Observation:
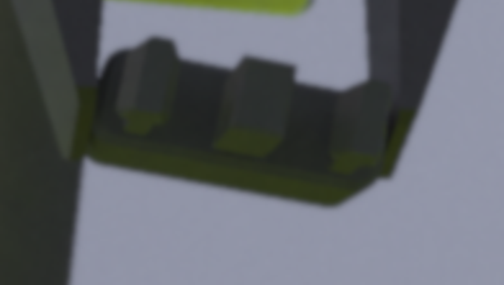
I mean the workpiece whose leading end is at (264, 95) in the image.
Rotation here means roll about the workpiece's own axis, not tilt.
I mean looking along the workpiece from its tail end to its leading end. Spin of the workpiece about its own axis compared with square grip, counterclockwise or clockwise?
counterclockwise
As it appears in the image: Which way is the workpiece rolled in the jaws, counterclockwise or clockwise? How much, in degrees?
7.1° clockwise
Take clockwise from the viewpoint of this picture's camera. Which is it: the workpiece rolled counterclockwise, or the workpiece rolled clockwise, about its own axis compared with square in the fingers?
clockwise
